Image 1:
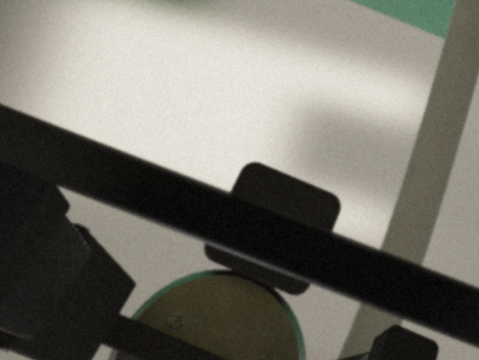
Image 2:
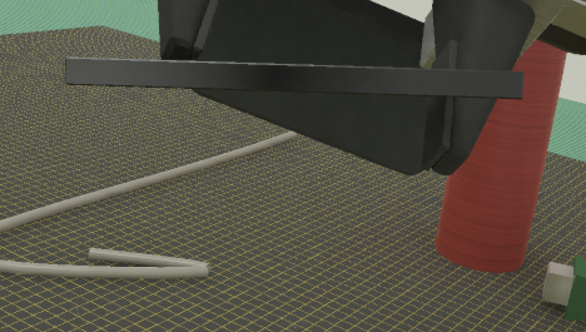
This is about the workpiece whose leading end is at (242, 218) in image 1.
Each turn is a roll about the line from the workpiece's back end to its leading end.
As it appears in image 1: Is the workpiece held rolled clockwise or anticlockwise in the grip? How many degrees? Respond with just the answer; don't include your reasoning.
Clockwise, 20°

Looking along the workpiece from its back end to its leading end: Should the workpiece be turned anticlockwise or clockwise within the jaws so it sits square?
Anticlockwise
